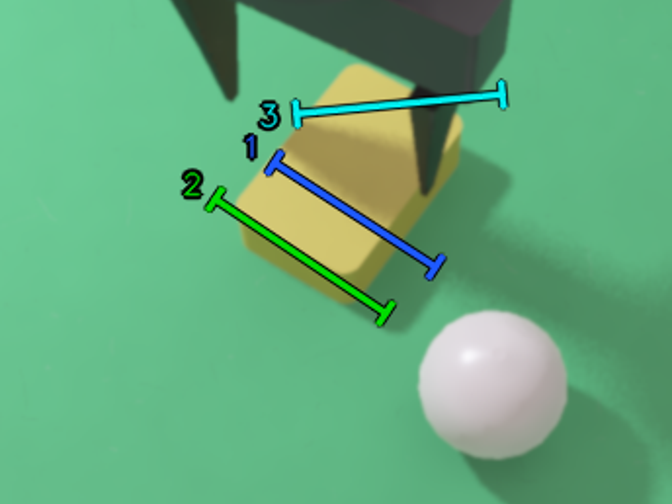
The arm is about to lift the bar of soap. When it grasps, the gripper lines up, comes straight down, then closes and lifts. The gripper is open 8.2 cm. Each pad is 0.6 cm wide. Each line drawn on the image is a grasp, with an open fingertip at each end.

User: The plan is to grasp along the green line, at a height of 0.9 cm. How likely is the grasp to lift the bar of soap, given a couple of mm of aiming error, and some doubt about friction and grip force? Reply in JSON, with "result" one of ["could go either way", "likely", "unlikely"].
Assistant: {"result": "likely"}
